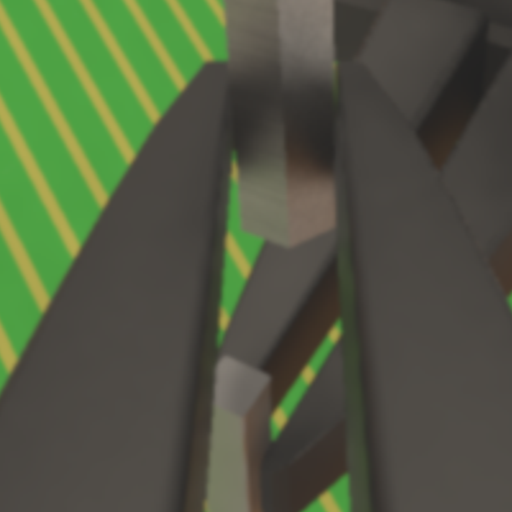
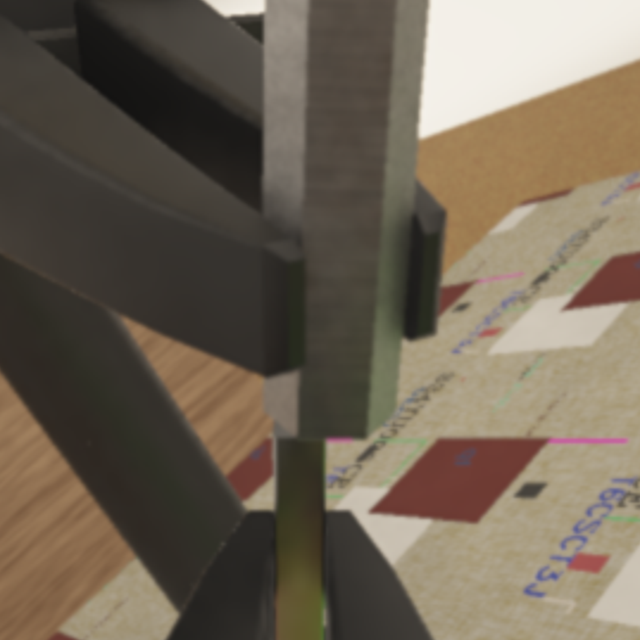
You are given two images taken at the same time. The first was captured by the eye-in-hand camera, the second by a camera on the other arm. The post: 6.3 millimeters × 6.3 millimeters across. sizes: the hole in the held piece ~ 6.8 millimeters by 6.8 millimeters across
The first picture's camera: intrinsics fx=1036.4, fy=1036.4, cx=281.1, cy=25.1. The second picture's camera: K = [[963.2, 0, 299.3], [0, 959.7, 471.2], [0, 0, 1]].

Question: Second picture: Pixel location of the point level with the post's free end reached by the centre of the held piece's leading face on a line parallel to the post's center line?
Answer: (327, 504)
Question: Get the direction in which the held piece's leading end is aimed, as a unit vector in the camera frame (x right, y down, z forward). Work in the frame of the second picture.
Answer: [-0.02, 0.86, 0.50]
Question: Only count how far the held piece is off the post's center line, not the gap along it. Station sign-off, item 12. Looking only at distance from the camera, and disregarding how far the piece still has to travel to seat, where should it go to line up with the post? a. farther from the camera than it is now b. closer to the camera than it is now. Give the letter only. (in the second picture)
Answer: a
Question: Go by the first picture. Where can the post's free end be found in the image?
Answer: (233, 385)
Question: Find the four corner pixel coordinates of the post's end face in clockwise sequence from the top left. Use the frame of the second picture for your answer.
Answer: (273, 413), (325, 413), (327, 437), (272, 437)
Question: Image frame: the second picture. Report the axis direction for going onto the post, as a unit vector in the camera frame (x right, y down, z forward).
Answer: [0.00, 0.87, 0.50]
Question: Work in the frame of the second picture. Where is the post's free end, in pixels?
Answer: (299, 425)
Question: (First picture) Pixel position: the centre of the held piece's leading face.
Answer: (287, 211)
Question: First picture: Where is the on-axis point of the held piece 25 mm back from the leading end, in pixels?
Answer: (279, 39)
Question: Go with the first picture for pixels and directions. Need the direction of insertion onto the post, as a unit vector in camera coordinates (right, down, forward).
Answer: [0.02, 0.84, 0.54]
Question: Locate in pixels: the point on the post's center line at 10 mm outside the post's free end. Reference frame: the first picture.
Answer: (229, 325)
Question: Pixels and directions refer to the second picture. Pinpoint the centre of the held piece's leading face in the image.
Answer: (329, 413)
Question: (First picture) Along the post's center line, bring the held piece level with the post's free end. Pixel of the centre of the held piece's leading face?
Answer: (289, 272)
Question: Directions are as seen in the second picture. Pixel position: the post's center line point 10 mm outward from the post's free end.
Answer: (299, 347)
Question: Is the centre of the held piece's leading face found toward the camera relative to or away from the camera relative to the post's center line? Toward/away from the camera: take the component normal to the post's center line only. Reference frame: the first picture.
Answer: away
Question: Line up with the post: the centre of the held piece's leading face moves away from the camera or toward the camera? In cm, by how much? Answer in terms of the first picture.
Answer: toward, 1.7 cm
